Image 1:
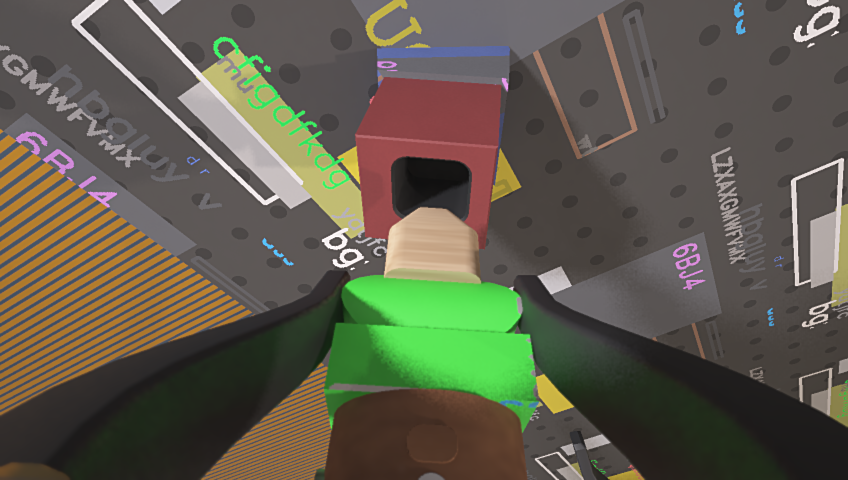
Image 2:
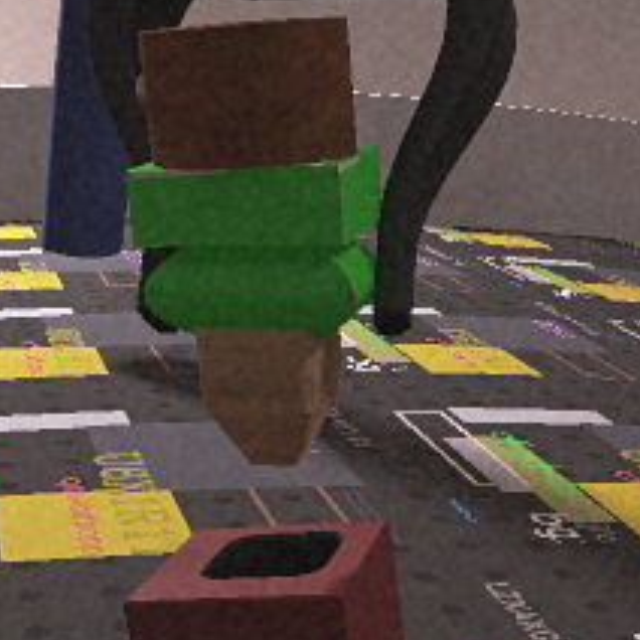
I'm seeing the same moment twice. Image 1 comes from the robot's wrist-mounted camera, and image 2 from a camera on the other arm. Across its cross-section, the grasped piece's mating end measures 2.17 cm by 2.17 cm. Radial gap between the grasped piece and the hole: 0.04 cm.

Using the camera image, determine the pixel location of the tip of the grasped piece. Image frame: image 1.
[432, 220]

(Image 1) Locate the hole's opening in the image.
[430, 192]

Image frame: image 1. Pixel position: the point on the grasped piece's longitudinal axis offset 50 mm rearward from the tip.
[427, 395]

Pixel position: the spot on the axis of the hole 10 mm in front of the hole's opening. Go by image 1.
[426, 212]

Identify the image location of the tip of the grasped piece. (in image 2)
[278, 456]

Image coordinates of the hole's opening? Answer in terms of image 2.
[274, 554]

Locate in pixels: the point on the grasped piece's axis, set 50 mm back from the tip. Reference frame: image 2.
[257, 189]

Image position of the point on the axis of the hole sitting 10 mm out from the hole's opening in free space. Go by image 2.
[265, 503]

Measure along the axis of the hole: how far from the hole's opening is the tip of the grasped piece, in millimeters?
17.9 mm

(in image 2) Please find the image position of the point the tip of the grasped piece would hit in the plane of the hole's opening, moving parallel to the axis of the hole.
[293, 546]

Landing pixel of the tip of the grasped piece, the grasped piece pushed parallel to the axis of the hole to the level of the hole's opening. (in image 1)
[440, 183]

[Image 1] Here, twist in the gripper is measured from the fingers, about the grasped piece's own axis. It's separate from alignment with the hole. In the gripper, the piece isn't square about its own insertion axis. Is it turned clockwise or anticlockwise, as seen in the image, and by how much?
clockwise, 3.6°

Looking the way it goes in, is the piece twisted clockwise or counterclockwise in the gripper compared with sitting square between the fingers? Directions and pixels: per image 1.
It's twisted clockwise in the gripper.

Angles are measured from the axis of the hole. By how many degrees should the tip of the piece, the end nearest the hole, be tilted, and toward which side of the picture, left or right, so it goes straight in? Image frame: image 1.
7.1° to the right

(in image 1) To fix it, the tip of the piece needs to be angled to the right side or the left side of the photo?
It needs to be angled to the right side.

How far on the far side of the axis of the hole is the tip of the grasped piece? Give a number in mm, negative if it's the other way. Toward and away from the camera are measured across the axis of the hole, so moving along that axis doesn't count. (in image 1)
-4.0

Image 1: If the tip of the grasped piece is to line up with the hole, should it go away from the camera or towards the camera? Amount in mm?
away, 4.0 mm

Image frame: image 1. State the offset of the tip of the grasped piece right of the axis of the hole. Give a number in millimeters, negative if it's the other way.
2.2

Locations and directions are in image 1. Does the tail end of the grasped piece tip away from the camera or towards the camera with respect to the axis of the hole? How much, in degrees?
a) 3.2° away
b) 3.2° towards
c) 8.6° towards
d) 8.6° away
a

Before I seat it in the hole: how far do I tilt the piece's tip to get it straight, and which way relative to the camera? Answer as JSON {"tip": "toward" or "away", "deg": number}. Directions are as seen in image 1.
{"tip": "away", "deg": 3.2}

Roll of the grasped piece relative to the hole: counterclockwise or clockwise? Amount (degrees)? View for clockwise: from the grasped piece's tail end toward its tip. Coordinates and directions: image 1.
clockwise, 3.6°

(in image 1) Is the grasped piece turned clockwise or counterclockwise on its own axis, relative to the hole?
clockwise

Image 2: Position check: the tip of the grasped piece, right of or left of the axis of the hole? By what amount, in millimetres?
right, 3.8 mm

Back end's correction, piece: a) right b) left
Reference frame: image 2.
b

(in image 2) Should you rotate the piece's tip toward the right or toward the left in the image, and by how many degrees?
Toward the right, 4.7°
